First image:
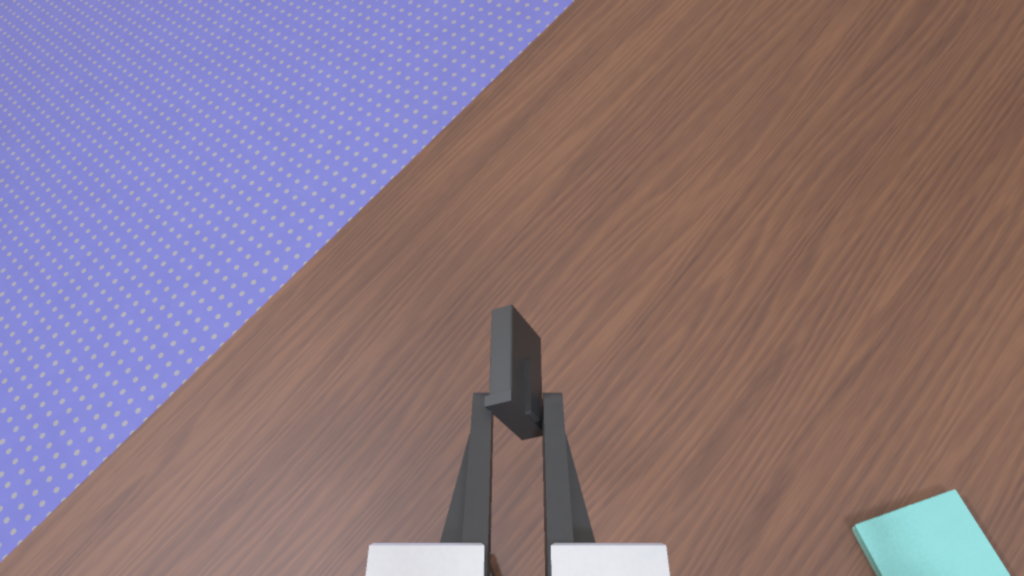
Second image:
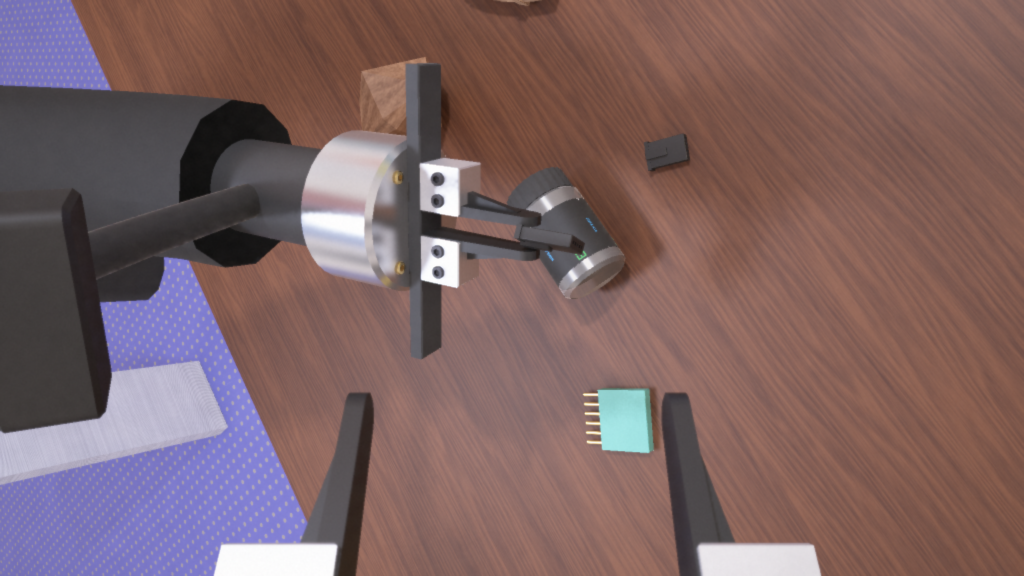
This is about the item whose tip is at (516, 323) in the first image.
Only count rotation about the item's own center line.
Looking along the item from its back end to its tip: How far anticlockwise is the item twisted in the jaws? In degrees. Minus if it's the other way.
+26.2
